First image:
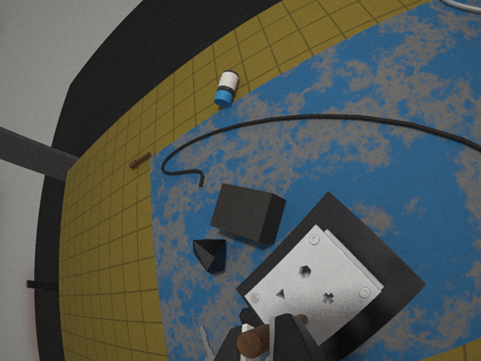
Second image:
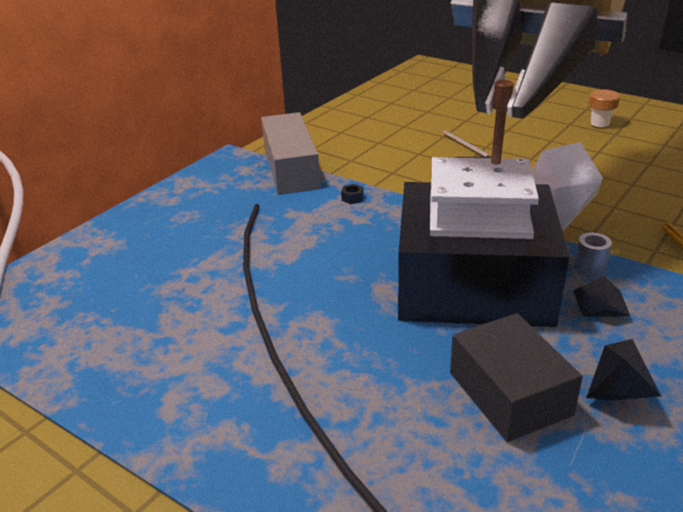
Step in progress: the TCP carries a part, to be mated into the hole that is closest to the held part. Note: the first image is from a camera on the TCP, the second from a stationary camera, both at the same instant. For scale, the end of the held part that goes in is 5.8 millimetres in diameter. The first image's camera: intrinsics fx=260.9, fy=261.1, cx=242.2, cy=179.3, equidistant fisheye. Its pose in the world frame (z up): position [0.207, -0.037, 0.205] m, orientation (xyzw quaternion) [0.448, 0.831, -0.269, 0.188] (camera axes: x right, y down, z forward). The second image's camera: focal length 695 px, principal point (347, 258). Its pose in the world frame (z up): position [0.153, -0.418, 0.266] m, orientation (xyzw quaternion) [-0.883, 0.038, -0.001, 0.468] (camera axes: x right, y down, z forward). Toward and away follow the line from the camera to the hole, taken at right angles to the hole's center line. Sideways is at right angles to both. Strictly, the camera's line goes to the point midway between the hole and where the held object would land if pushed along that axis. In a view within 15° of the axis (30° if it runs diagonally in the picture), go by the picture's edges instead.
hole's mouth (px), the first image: (302, 320)
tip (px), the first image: (301, 319)
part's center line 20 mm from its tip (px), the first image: (284, 328)
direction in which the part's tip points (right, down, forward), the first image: [0.56, 0.27, 0.79]
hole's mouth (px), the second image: (498, 170)
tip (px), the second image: (495, 162)
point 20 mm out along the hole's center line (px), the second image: (501, 138)
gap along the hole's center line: 5.2 mm
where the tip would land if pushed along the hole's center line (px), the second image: (495, 170)
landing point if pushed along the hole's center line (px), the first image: (304, 317)
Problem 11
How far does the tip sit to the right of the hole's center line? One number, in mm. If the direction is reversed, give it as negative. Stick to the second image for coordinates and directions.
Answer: -2.1
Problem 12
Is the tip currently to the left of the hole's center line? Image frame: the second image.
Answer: yes
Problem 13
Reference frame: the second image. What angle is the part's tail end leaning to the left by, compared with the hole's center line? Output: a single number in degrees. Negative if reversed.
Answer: -0.6
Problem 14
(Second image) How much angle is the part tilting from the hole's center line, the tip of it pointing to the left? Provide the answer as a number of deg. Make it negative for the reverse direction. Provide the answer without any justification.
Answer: 0.6
